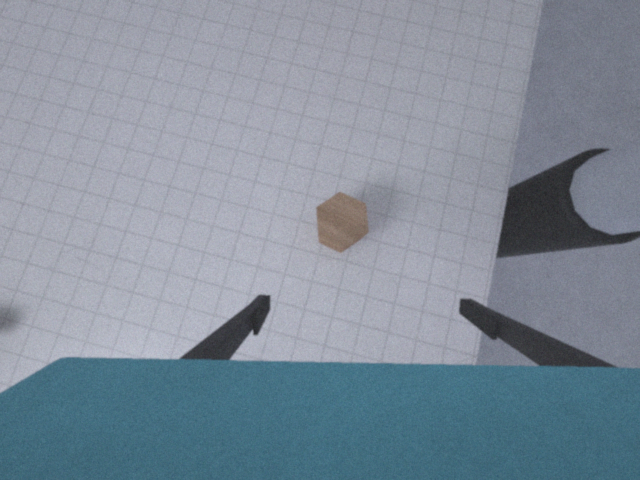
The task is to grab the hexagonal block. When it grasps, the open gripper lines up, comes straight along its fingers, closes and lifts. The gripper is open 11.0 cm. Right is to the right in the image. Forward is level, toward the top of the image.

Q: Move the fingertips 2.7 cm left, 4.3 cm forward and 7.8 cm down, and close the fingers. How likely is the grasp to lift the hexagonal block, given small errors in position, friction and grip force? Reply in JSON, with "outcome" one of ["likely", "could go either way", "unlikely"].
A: {"outcome": "unlikely"}
